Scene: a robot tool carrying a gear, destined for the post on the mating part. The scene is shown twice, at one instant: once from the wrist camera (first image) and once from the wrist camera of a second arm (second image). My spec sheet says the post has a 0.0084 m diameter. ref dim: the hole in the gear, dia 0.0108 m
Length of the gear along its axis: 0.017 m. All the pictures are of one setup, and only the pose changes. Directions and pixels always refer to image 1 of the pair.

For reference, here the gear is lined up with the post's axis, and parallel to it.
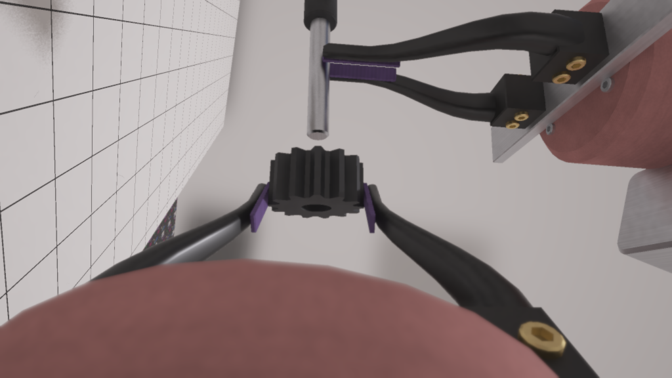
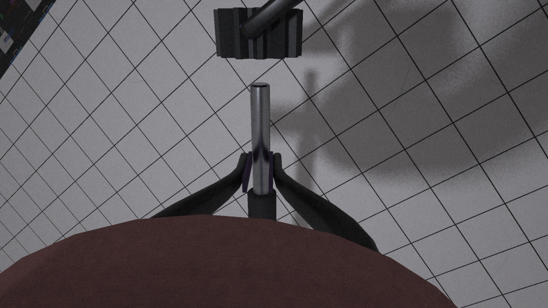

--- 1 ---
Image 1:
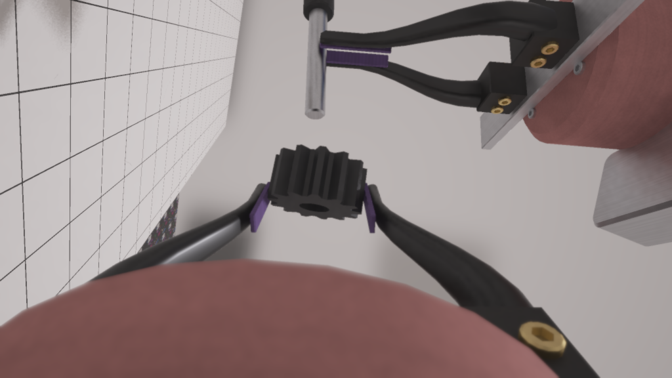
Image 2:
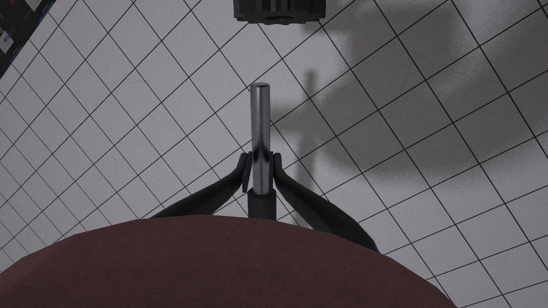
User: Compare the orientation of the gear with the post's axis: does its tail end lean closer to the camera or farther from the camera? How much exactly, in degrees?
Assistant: farther, 0.7 deg
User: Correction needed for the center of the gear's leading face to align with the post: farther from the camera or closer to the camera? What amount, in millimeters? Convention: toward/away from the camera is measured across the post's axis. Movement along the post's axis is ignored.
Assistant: farther, 8.1 mm
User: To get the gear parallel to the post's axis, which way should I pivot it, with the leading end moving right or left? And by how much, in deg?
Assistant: left, 7.4 deg

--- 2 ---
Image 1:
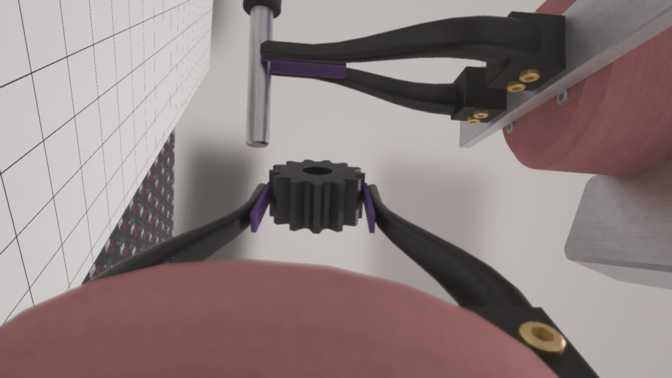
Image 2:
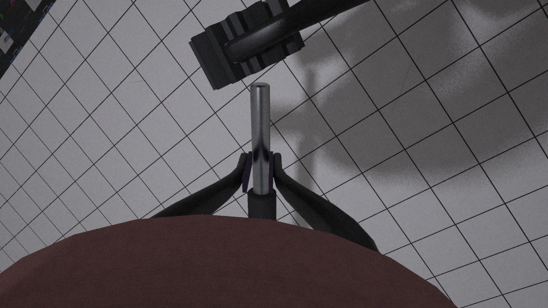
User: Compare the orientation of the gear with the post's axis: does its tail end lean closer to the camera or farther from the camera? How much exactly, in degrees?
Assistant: farther, 24.8 deg
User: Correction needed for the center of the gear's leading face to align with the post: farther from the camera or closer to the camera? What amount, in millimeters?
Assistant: farther, 3.4 mm
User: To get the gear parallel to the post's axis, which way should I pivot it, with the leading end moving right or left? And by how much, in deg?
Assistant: right, 0.9 deg
